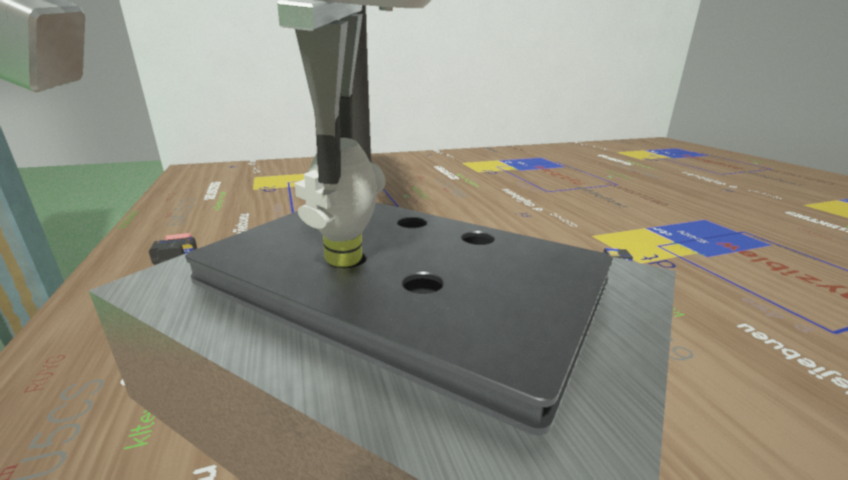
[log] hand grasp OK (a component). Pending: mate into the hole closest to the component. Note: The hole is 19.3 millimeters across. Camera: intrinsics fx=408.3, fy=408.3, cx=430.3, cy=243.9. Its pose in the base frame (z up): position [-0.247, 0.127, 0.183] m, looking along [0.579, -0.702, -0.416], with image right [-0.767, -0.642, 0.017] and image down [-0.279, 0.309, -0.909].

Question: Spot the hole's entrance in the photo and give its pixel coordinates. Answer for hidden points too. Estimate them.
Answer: (347, 259)

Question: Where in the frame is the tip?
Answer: (343, 256)

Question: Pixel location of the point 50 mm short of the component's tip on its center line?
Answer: (341, 164)

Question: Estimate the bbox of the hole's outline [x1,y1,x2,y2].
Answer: [328, 251, 366, 267]

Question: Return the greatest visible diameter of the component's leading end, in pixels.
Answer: 36 px

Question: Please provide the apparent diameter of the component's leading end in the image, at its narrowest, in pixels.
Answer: 19 px

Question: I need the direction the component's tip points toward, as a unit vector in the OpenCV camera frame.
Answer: [-0.10, 0.84, 0.53]

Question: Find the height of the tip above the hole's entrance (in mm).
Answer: 1.5 mm

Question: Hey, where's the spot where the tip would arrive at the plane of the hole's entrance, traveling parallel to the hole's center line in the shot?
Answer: (343, 259)

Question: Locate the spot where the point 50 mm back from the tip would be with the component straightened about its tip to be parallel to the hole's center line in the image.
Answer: (335, 160)

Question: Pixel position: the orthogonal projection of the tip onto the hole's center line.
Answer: (347, 256)

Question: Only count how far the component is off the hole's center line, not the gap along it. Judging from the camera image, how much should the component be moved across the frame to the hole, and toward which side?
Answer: 2.2 mm toward the right

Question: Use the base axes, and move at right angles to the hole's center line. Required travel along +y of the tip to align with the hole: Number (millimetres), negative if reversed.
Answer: -1.5

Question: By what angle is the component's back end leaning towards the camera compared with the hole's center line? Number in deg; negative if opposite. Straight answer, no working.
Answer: 8

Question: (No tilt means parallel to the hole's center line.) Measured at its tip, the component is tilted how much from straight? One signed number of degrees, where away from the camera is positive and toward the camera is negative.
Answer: +8°

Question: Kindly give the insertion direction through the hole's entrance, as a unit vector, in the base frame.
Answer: [0.00, 0.00, -1.00]

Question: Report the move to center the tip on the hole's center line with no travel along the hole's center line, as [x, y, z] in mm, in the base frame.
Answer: [-1.7, -1.5, 0.0]

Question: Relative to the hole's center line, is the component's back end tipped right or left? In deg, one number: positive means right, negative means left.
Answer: 3

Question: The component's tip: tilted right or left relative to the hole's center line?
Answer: left
